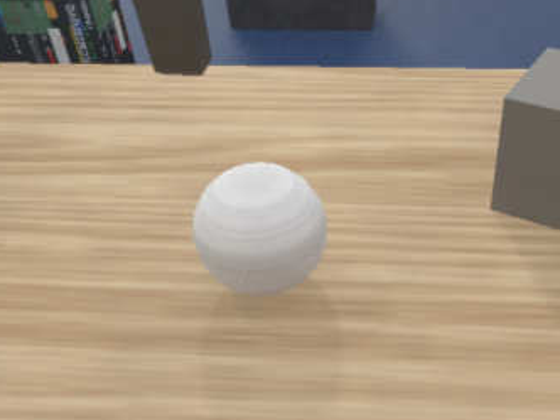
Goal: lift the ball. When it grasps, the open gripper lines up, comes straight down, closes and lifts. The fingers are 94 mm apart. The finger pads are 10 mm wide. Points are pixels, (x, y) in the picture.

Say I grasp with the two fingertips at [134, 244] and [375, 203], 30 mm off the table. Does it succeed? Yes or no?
Yes
